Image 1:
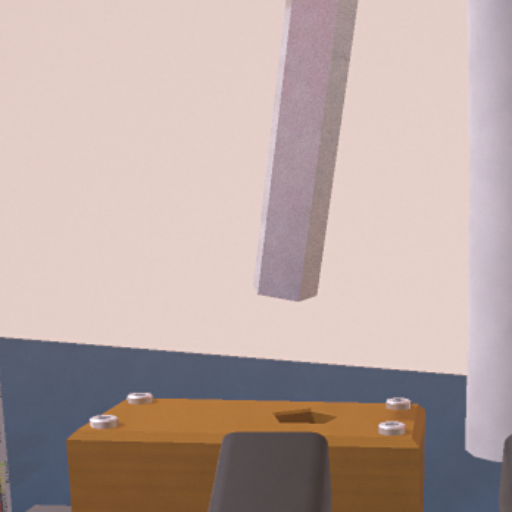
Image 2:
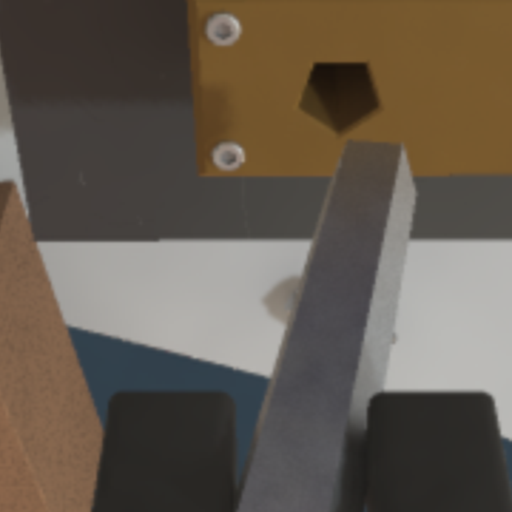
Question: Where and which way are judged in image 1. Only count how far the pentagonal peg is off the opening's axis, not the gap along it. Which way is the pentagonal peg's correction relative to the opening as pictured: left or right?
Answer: Right
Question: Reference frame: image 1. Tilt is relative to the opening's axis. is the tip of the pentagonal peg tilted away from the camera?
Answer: yes
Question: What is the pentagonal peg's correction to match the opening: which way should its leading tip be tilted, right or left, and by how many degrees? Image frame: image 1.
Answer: Right, 8 degrees
